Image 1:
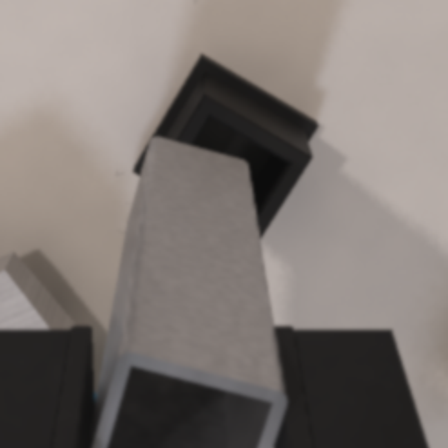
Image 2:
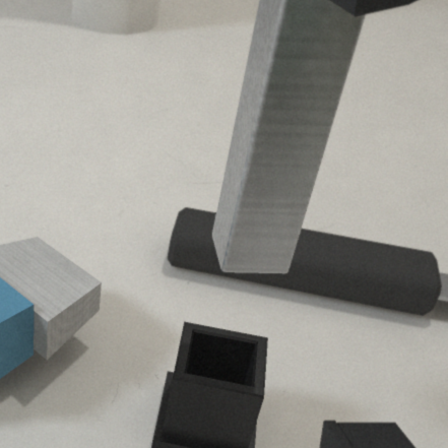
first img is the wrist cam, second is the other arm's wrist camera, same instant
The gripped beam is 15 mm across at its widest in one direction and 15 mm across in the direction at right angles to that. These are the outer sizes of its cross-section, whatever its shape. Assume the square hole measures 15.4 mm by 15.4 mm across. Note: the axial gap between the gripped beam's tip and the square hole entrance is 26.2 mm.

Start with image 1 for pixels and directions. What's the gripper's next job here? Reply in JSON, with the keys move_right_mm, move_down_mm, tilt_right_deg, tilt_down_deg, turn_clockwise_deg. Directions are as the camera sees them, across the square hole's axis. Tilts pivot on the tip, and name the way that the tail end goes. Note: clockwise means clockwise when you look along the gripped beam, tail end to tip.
{"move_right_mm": 6.2, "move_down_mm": 4.5, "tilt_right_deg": -1, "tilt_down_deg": -1, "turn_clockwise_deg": 15}
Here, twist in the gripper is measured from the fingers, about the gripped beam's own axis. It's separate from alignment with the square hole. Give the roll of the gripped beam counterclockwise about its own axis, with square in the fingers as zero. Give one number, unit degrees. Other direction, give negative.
-16
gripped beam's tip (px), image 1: (187, 195)
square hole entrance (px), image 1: (226, 178)
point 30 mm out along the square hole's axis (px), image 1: (228, 233)
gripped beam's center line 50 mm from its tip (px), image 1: (184, 328)
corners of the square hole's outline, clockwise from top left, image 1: (210, 118), (288, 163), (241, 237), (164, 193)
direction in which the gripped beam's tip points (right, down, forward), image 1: [0.01, -0.25, 0.97]
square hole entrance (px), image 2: (222, 356)
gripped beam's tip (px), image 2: (249, 252)
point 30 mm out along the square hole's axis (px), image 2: (246, 257)
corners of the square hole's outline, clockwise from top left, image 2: (194, 330), (255, 342), (252, 385), (186, 371)
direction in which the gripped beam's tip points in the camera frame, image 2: [-0.04, 0.74, 0.67]
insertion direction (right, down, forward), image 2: [-0.04, 0.75, 0.66]
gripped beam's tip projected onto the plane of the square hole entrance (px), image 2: (228, 337)
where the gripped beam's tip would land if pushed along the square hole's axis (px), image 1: (190, 152)
